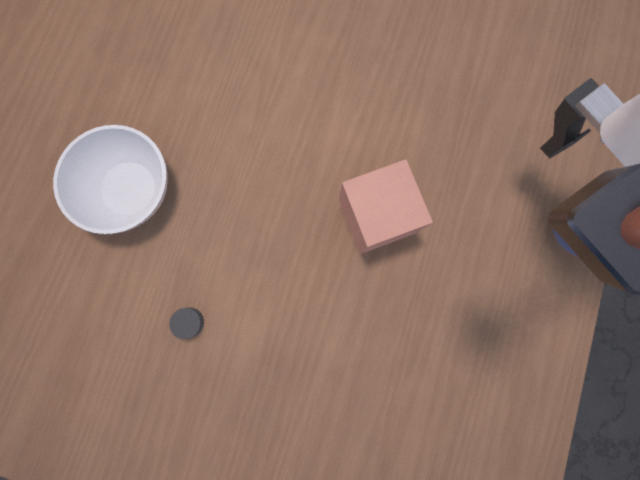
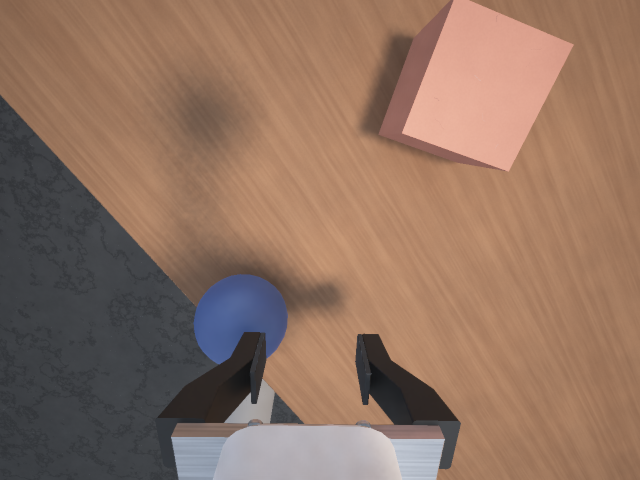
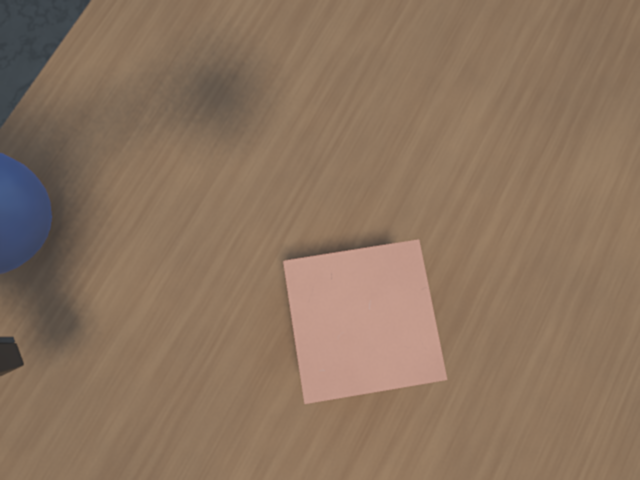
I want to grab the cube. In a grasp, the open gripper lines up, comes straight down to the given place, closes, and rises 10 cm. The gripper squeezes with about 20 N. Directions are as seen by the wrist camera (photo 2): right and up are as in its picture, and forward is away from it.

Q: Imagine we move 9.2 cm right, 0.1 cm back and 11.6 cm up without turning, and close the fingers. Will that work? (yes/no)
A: no

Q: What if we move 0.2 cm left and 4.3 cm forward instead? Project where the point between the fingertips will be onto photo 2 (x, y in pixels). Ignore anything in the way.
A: [310, 323]

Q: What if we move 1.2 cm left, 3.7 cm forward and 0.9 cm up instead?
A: [294, 312]

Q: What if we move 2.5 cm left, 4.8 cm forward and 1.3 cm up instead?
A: [276, 302]

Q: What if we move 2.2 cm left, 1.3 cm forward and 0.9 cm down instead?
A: [271, 355]
